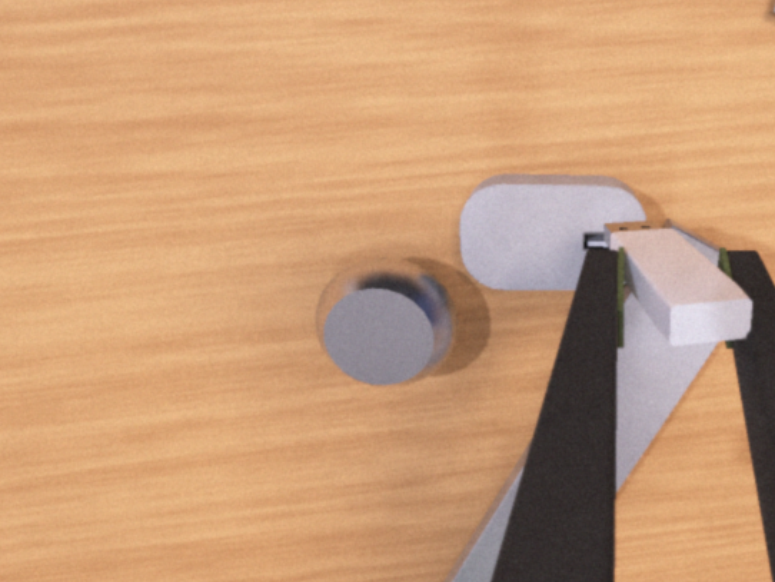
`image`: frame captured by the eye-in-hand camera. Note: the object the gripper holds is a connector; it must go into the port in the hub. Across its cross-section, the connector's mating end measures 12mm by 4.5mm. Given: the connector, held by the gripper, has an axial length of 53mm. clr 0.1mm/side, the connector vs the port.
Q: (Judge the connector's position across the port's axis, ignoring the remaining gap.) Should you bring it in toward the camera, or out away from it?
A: Out away from it
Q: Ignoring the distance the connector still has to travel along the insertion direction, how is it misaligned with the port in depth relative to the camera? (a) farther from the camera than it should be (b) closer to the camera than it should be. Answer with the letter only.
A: b
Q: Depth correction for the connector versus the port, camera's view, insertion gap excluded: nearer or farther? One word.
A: farther
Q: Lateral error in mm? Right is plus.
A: 6.6 mm
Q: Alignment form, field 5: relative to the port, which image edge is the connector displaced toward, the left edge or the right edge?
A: Right edge
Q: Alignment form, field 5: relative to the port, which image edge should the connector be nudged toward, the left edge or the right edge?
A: Left edge
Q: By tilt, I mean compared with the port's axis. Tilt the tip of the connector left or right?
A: Right
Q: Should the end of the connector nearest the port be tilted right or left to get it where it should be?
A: right
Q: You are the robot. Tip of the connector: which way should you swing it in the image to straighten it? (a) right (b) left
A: a
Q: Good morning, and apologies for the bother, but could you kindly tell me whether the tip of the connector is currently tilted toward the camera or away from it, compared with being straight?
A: Toward
